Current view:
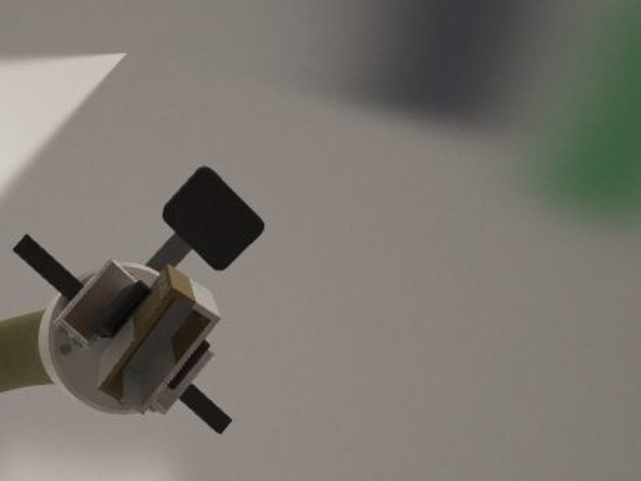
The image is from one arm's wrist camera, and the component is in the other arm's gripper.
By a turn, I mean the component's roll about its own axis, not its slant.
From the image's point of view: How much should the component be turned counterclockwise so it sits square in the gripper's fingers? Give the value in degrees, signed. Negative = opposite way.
-9
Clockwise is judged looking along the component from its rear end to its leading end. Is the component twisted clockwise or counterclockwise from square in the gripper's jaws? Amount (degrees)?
Clockwise, 9°
